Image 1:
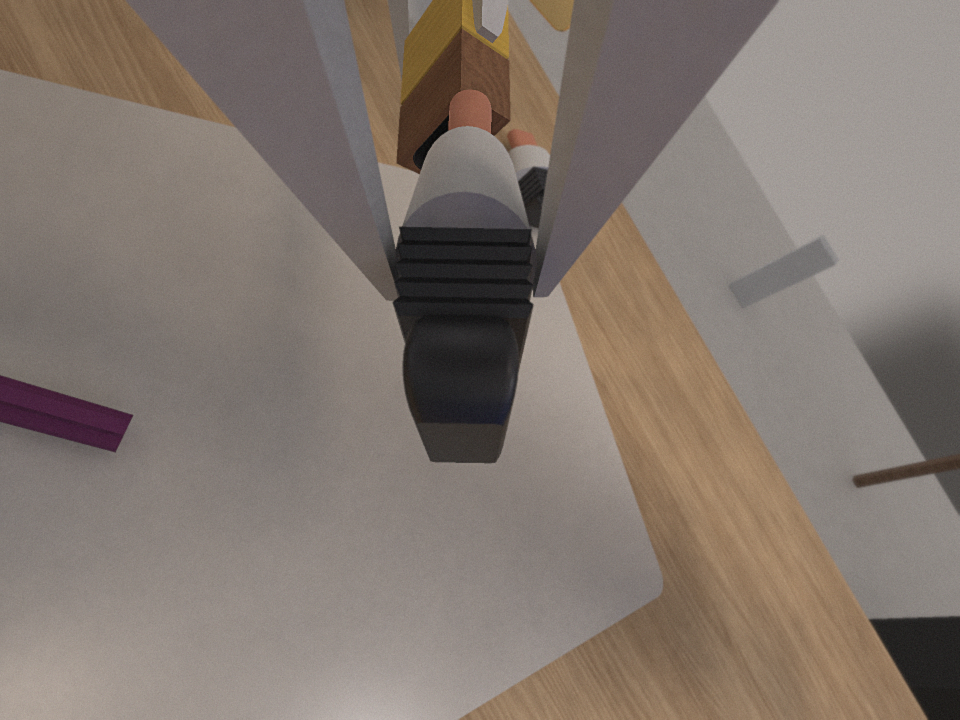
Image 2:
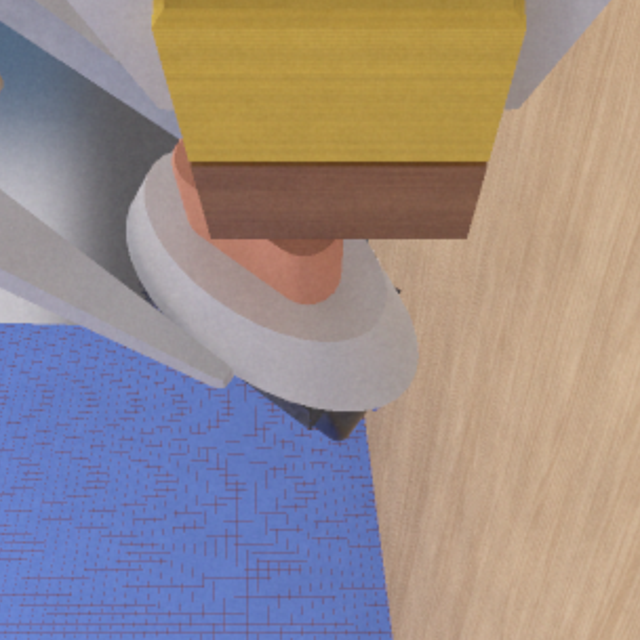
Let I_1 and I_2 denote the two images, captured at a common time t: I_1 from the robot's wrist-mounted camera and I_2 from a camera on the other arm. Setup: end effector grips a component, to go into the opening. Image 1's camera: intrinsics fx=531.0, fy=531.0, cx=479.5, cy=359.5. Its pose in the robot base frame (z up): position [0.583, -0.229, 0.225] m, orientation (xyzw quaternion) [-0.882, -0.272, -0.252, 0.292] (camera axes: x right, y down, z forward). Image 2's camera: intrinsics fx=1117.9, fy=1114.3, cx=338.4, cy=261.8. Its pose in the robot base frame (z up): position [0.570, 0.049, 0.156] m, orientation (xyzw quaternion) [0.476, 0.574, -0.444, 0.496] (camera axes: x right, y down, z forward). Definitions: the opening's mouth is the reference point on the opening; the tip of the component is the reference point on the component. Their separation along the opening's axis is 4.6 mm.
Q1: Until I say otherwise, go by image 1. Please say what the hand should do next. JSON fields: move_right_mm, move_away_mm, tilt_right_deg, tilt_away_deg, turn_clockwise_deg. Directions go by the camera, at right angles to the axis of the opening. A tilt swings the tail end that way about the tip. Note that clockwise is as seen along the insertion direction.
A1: {"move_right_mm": -5.3, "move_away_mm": 9.7, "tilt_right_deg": 1, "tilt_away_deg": 2, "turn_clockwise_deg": 36}
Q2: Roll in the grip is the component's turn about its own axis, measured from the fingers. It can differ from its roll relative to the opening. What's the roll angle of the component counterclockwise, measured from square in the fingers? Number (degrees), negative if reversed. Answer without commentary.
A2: 0
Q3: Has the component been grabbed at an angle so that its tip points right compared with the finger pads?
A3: Yes
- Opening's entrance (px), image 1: [450, 143]
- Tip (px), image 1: [470, 131]
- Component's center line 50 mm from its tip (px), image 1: [465, 304]
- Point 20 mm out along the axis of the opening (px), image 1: [448, 204]
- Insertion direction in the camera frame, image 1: [0.00, -0.94, 0.34]
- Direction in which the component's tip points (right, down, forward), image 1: [0.02, -0.93, 0.37]
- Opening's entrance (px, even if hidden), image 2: [338, 182]
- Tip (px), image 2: [256, 189]
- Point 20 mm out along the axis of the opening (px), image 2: [338, 240]
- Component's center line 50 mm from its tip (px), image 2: [271, 300]
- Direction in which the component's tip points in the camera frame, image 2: [0.02, -0.33, -0.94]
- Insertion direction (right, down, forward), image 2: [0.00, -0.36, -0.93]
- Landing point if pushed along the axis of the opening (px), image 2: [254, 174]
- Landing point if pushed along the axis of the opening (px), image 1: [470, 116]
